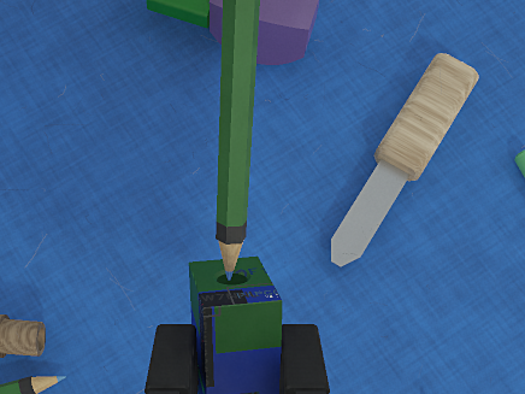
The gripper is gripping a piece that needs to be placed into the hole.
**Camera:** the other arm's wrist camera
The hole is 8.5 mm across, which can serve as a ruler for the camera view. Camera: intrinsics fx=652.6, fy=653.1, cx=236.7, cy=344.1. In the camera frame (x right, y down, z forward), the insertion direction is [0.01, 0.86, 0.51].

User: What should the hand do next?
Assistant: Tilt the piece's rear end 3° to the left and 4° further from the camera, pivoting on its leading end. Shift the piece 0.8 mm to the right and 3.9 mm further from the camera. Then guide it straight in.
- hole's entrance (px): (232, 276)
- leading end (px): (229, 279)
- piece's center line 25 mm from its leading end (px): (233, 191)
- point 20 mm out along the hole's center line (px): (231, 206)
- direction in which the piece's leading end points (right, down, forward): [-0.05, 0.82, 0.58]
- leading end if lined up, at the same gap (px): (232, 273)
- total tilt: 5°
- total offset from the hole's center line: 4.0 mm
